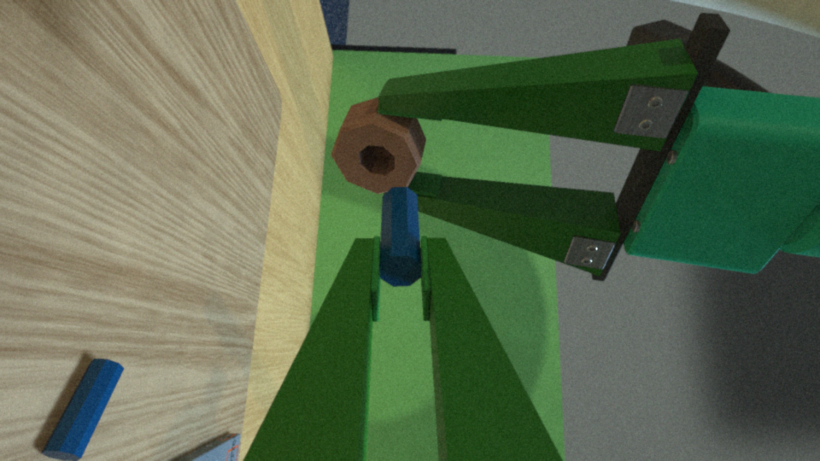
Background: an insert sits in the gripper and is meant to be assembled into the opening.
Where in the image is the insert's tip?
[400, 201]
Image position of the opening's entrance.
[376, 161]
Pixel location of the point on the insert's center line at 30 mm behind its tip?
[400, 251]
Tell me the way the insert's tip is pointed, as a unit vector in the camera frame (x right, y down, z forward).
[-0.02, -0.62, 0.78]
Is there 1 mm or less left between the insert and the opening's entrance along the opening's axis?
No
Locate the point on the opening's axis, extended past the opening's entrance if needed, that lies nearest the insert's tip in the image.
[368, 185]
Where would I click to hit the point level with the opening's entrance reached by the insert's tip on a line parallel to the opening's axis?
[406, 176]
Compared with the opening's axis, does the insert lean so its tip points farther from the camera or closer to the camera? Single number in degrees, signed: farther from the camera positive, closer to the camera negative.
10
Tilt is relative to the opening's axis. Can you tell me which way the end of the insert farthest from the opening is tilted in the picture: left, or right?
Right
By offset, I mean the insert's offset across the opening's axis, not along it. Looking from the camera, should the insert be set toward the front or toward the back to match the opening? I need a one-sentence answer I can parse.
It should be set toward the front.
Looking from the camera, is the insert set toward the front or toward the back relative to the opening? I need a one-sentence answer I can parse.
It is set toward the back.
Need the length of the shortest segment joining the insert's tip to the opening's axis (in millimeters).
13.9 mm
